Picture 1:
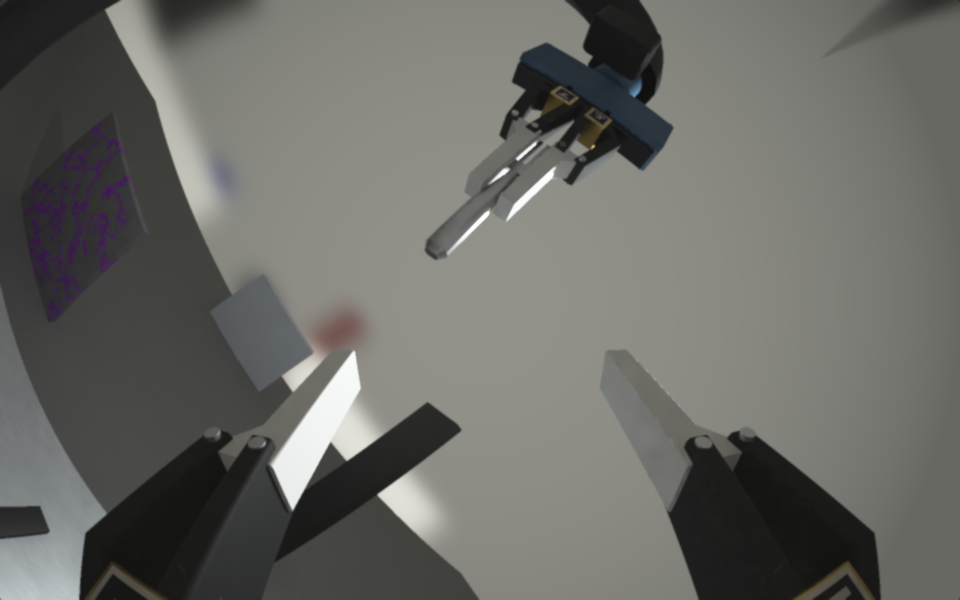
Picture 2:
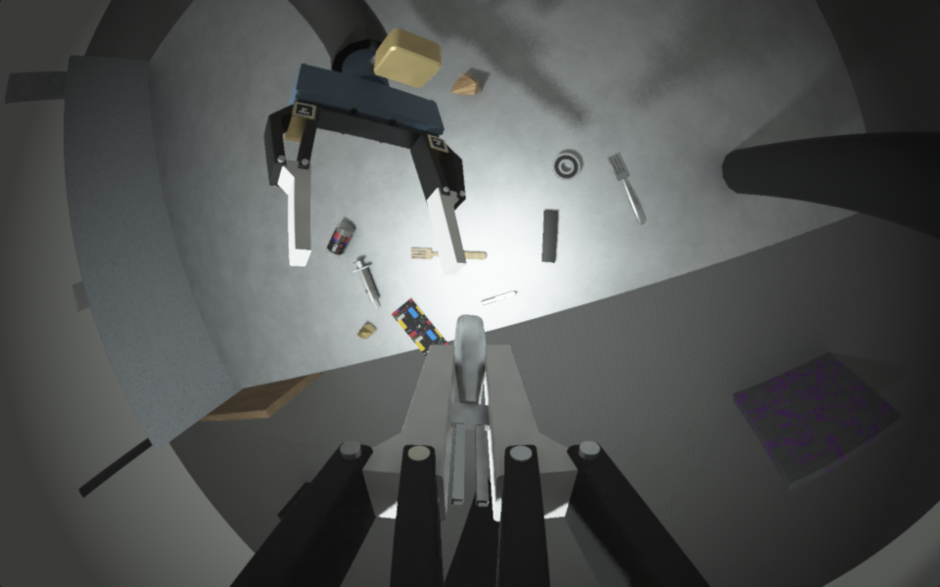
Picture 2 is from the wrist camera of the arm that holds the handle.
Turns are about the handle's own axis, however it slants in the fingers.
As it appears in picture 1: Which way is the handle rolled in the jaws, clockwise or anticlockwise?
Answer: Anticlockwise
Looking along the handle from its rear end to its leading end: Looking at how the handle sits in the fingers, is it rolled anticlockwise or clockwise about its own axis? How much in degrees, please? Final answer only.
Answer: 6° clockwise
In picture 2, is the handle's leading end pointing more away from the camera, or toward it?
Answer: Away
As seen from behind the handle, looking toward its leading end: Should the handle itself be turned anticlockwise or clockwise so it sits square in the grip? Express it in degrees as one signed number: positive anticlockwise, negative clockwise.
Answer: 6
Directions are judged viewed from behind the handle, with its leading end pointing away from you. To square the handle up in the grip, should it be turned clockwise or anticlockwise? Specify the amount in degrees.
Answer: 6° anticlockwise
